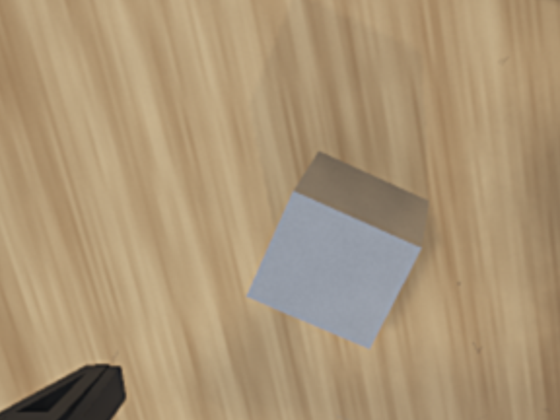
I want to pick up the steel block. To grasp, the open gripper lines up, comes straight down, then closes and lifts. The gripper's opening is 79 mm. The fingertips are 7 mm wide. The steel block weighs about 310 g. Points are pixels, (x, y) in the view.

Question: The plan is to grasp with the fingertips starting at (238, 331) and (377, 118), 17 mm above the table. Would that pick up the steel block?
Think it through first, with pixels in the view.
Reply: Way in: clear.
The fingers overlap it by 15 mm from their tips.
Width at the pads: 34 mm
Once gripped, the pads press on it about 5° from head-on.
Weight: about 310 g
Center of mass: (343, 245), 12 mm horizontally from the middle of where it's gripped
The pads can hold that.
Answer: Yes
